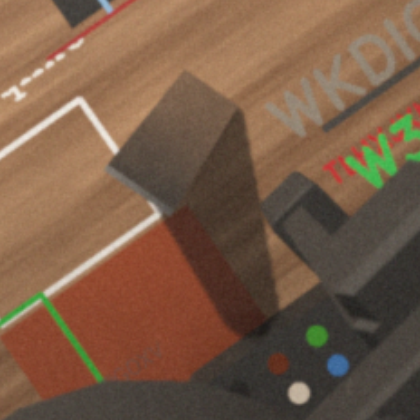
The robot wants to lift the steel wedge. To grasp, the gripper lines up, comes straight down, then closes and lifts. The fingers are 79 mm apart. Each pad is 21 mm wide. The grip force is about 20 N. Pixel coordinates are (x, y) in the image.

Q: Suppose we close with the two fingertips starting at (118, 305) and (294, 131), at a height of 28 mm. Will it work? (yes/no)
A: no
